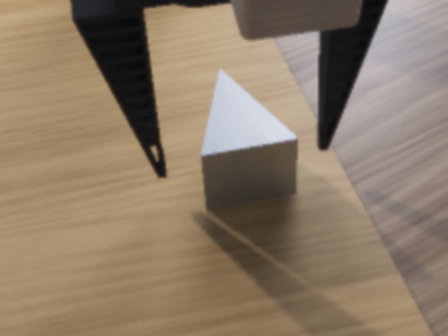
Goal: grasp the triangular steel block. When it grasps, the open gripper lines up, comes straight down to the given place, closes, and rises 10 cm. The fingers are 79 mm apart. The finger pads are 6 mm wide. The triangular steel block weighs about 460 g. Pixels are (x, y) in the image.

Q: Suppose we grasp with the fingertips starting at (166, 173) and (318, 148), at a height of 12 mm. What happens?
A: It's held firmly, and lifts cleanly.
